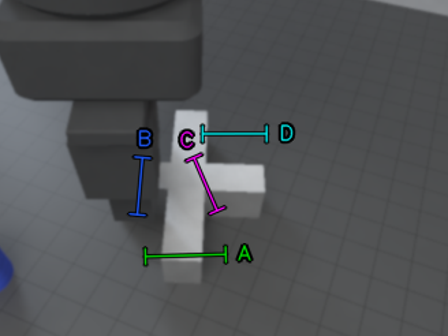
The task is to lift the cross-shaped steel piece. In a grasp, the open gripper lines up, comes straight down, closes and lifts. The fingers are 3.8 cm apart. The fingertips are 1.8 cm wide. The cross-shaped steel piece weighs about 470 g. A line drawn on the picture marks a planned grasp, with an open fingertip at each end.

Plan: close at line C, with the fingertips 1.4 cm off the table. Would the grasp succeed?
No
